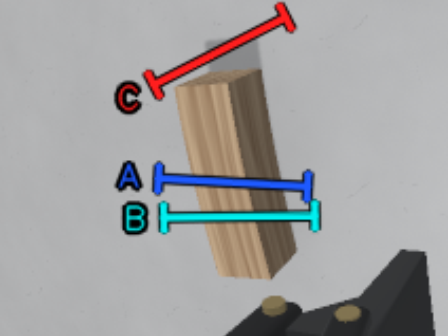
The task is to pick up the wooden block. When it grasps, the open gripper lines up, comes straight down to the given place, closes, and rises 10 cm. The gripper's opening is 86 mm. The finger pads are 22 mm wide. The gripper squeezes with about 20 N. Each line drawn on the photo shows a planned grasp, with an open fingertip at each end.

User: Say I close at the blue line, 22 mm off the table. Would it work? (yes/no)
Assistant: yes
